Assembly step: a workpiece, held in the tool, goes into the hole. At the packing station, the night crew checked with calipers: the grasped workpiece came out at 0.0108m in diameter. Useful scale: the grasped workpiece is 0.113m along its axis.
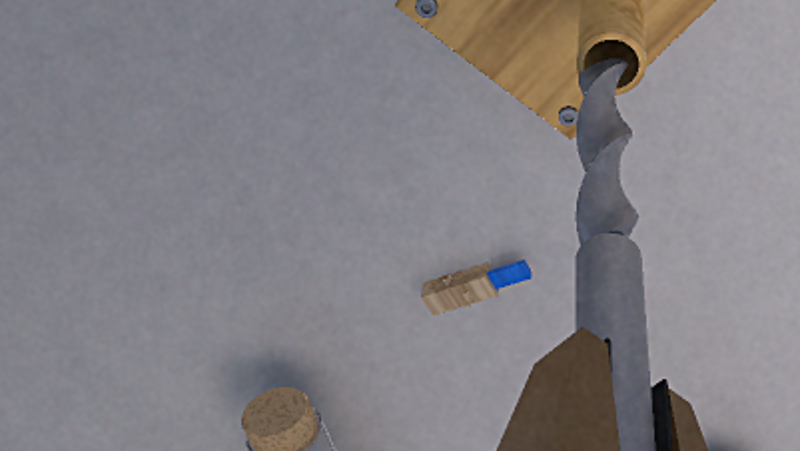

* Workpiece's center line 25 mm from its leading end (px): (604, 136)

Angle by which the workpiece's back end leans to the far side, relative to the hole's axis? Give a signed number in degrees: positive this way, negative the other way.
-2

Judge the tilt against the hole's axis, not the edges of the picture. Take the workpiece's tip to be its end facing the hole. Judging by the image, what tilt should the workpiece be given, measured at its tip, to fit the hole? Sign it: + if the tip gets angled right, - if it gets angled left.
2°

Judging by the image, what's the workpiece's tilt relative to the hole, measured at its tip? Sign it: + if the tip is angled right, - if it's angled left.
-2°
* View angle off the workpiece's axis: 28 degrees

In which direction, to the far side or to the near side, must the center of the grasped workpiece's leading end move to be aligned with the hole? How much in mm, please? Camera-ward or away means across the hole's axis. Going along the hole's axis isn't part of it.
1.5 mm to the near side

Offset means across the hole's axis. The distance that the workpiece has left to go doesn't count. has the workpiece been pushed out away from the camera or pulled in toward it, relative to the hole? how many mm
pushed out away from the camera, 1.5 mm
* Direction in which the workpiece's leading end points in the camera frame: [0.00, -0.68, 0.74]
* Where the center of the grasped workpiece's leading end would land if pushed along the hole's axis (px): (602, 71)
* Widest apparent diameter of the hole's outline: 56 px
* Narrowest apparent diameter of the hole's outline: 50 px
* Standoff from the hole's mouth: 0.4 mm
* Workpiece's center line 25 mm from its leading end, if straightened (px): (600, 140)
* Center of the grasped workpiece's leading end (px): (602, 72)
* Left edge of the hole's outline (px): (583, 64)
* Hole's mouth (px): (611, 64)
